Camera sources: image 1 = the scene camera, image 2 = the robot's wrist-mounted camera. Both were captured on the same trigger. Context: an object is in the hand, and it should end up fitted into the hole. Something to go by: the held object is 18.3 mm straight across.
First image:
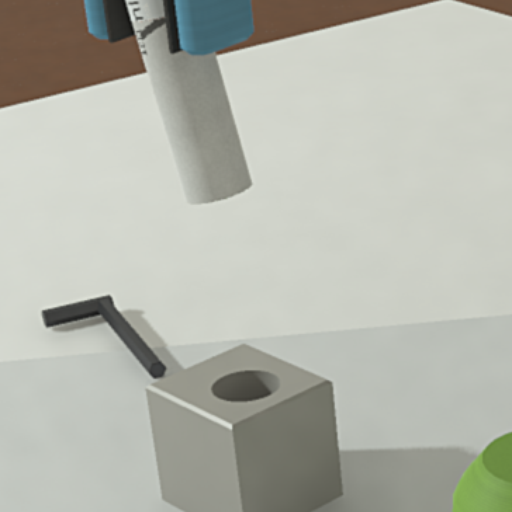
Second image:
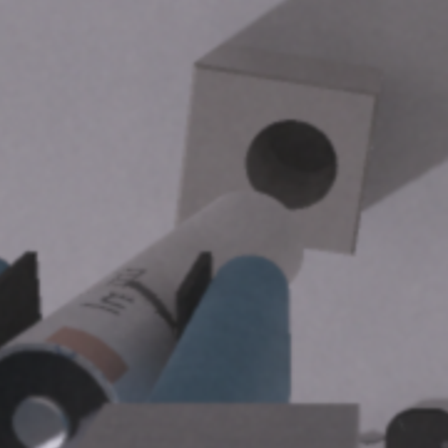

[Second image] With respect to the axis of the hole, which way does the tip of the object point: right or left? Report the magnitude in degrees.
12° right
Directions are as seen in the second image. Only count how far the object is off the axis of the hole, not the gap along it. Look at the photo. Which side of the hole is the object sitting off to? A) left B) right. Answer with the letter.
A
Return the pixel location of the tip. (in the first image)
[219, 193]
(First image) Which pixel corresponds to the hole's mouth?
[246, 385]
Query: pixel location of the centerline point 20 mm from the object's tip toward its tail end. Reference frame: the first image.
[198, 121]
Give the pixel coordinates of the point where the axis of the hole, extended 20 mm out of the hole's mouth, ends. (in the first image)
[238, 321]
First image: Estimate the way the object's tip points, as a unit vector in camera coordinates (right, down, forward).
[0.22, 0.91, 0.36]
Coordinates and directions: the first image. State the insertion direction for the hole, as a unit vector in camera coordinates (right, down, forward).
[0.04, 0.88, 0.47]
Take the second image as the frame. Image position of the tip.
[250, 244]
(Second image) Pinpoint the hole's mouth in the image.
[291, 165]
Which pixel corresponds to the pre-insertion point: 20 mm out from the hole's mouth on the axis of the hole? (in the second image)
[281, 187]
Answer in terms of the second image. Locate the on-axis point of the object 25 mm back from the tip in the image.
[190, 296]
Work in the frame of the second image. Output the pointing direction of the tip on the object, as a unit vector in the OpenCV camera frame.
[0.20, -0.23, 0.95]
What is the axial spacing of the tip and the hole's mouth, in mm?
57.8
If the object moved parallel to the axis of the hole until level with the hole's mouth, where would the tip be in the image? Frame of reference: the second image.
[287, 167]
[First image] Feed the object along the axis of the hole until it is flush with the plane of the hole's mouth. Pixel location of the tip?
[242, 385]
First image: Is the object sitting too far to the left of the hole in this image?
Yes
